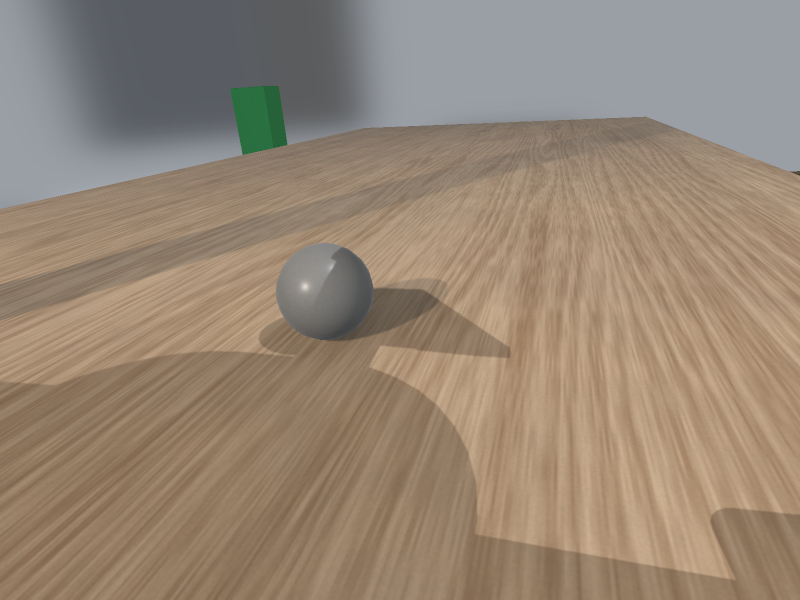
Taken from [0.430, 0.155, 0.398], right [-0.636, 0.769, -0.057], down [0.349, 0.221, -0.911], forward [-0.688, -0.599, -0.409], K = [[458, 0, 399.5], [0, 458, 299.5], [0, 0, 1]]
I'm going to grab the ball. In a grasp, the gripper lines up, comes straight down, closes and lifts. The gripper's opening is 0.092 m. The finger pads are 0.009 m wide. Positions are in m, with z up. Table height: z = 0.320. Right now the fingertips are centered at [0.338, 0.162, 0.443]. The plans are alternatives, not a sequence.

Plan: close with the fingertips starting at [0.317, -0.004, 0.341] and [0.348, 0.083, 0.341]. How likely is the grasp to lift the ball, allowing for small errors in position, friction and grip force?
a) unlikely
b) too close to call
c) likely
b

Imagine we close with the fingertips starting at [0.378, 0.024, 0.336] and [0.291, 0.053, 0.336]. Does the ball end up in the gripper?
Yes

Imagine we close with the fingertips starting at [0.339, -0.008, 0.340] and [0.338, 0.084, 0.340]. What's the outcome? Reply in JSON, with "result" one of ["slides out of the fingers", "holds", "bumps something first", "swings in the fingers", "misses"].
{"result": "holds"}

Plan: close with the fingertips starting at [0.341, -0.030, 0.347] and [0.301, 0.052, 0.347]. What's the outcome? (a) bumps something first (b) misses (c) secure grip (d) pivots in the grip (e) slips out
b

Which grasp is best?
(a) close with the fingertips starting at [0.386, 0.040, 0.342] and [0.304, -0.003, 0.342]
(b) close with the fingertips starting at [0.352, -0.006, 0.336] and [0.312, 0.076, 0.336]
(b)
